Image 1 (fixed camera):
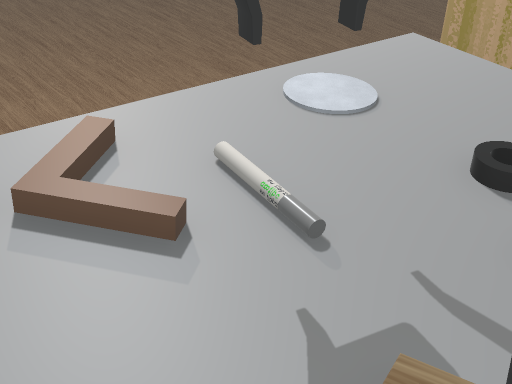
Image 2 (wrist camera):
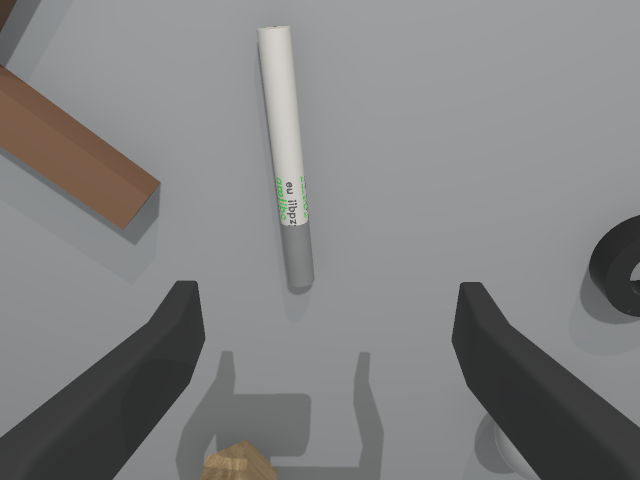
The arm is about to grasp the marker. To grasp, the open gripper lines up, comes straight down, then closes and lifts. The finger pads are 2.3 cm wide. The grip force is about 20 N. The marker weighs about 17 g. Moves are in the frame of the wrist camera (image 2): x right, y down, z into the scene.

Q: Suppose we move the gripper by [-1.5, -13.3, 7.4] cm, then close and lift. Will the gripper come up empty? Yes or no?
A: Yes

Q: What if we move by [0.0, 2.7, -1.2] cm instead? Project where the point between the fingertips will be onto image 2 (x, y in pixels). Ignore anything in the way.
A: [328, 416]

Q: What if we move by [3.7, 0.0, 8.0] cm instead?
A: [403, 287]
